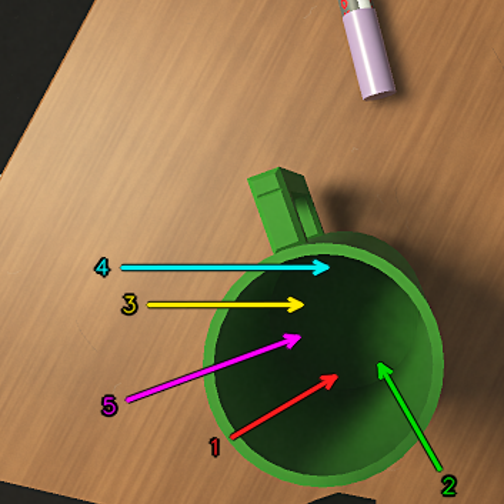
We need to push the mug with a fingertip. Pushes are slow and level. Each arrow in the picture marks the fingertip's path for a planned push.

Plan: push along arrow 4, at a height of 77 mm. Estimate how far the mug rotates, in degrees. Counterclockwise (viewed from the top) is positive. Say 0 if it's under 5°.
-27
